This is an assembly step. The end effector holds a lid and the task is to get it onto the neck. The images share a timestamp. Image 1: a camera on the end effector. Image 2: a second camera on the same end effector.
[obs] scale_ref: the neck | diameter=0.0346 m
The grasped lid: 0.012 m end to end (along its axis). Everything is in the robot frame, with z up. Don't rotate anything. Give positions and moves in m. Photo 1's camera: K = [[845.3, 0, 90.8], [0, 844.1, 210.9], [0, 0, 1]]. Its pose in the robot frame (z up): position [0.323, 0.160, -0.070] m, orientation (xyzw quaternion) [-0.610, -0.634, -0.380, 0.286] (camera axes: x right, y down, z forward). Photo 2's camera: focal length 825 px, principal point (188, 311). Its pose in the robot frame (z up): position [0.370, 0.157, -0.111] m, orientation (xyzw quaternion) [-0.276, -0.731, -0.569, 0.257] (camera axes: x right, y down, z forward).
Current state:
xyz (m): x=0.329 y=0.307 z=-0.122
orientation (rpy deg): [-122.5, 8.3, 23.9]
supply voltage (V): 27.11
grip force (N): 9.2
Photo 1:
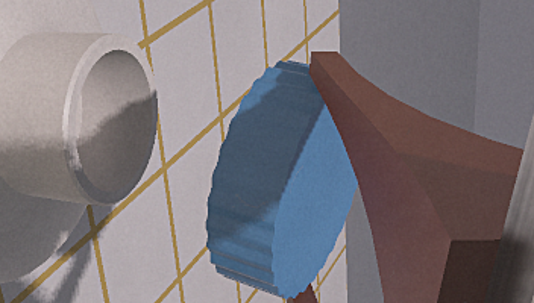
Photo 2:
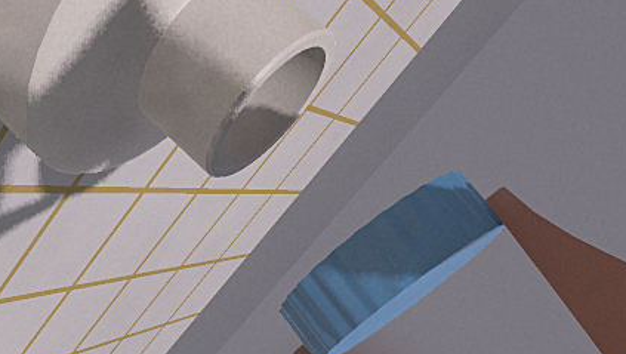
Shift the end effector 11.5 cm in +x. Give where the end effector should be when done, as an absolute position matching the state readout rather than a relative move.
x=0.444 y=0.307 z=-0.122
